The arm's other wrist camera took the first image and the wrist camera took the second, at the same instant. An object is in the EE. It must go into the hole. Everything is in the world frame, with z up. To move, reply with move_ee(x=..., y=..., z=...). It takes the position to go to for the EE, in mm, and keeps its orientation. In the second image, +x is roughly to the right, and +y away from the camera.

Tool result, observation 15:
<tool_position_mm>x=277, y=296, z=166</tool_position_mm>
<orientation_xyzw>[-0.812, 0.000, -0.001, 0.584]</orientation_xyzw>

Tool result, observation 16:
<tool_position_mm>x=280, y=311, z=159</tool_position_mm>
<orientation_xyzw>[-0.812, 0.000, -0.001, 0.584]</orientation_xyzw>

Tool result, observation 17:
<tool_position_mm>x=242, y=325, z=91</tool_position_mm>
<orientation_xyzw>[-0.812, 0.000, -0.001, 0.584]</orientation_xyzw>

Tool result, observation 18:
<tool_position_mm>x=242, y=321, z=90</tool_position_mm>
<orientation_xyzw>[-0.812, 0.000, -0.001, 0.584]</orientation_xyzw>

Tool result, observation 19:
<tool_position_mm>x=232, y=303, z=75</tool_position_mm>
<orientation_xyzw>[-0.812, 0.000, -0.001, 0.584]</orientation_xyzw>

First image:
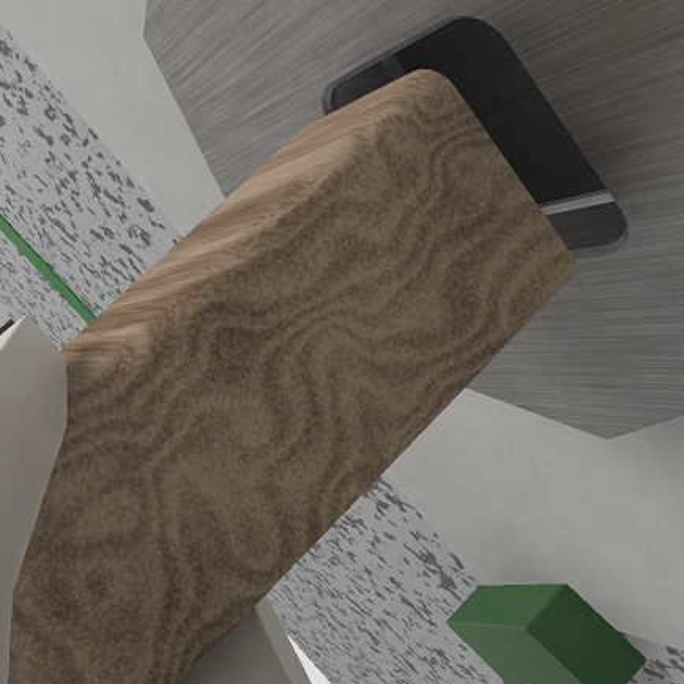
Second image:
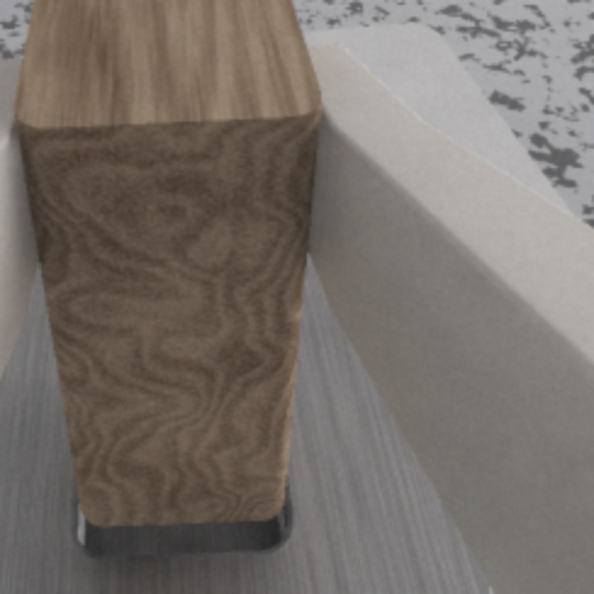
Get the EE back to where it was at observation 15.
move_ee(x=277, y=296, z=166)
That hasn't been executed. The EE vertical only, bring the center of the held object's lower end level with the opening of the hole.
move_ee(x=232, y=303, z=67)
